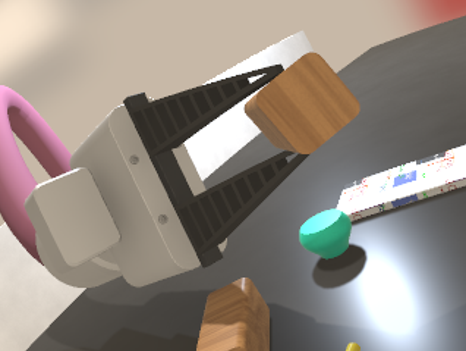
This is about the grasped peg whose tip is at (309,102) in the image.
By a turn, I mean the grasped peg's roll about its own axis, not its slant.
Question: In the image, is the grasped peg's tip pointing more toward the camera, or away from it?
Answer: toward

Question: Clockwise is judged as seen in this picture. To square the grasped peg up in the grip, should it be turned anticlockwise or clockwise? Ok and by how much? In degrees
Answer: 17° clockwise

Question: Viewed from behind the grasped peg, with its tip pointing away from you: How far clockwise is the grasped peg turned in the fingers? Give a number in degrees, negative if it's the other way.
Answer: +17
